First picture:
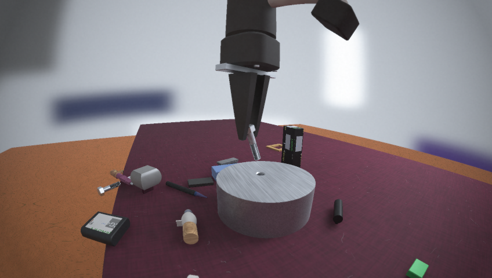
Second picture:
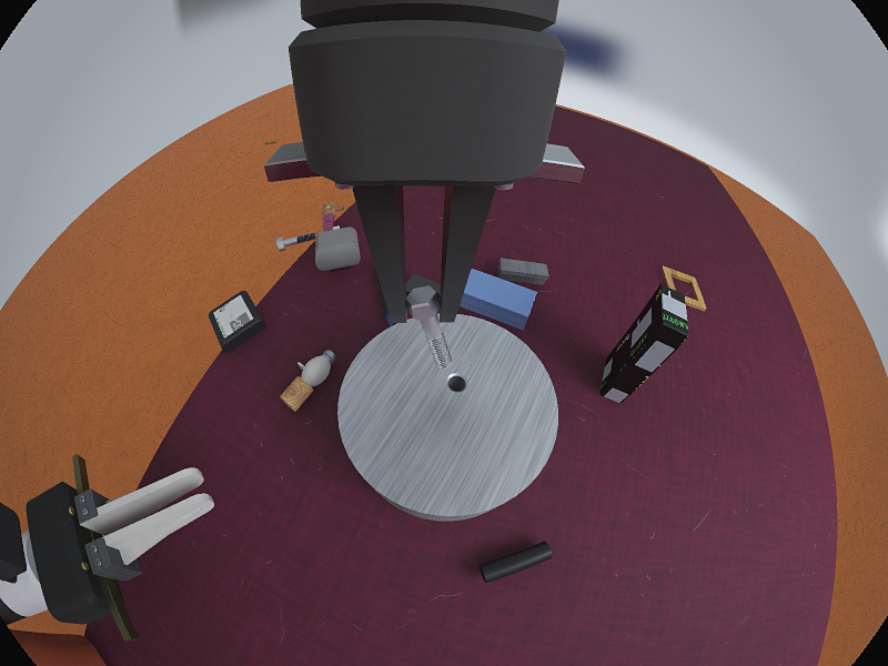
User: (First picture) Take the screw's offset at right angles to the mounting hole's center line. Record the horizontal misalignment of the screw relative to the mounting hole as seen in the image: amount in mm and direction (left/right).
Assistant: 4 mm left
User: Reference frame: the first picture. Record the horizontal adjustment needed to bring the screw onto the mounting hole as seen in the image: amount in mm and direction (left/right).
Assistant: 4 mm right
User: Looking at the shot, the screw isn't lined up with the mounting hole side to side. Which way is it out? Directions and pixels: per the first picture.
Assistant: Left
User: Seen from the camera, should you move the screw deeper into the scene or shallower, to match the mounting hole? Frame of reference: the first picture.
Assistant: Deeper
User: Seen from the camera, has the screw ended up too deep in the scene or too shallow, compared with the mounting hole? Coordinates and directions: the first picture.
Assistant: Too shallow
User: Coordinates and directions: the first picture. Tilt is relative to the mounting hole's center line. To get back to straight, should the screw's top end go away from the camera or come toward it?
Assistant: Away
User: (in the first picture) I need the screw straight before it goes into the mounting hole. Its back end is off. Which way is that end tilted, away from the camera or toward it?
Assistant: Toward the camera.
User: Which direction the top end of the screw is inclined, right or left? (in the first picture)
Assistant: It is inclined to the left.
